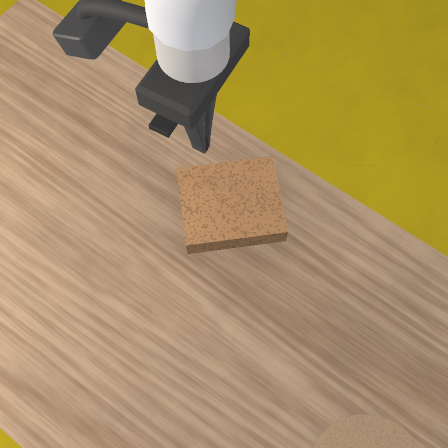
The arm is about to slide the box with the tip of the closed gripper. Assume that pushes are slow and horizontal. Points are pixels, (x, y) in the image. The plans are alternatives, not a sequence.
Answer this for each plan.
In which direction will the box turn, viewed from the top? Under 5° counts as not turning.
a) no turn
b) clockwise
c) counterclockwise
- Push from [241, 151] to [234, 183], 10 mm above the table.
a
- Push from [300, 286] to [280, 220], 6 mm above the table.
c
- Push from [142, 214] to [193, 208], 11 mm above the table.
a
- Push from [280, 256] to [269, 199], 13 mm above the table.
c
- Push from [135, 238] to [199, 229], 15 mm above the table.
c
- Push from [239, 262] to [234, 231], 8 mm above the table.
a
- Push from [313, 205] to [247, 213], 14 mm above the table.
b
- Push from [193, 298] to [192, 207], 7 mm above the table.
b
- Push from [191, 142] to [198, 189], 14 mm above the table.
c
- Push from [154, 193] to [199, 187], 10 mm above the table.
b
